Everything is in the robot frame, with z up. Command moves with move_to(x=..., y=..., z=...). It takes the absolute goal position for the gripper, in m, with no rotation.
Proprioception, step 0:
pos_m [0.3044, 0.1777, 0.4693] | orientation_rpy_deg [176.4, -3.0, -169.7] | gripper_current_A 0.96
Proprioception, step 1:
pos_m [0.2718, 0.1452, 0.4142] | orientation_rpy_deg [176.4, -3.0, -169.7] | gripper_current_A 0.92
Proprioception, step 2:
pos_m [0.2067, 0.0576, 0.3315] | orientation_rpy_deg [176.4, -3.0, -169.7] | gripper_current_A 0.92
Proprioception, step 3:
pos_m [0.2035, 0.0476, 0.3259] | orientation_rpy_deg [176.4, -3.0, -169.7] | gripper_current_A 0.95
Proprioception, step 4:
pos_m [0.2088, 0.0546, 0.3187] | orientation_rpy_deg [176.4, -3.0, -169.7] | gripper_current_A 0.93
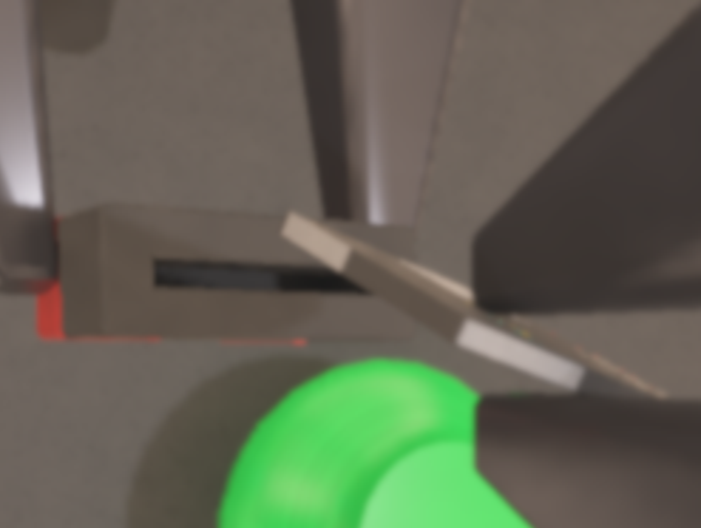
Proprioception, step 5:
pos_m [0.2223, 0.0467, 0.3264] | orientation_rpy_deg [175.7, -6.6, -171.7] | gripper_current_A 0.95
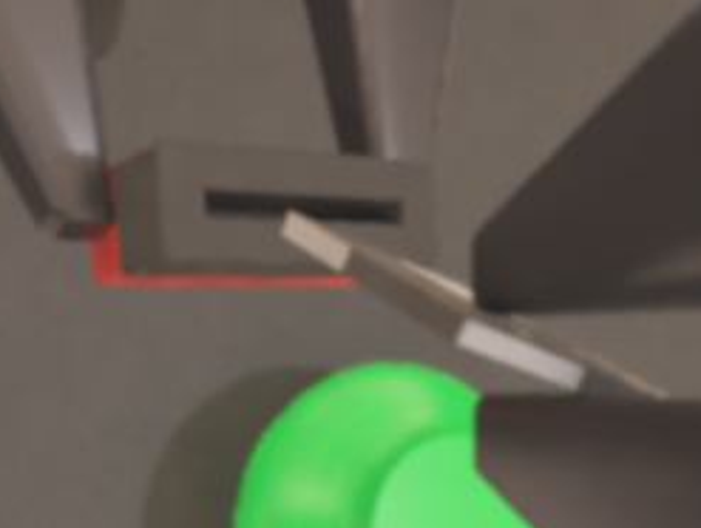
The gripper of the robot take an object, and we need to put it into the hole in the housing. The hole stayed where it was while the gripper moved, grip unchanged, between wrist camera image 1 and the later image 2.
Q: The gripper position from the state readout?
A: [0.2223, 0.0467, 0.3264]
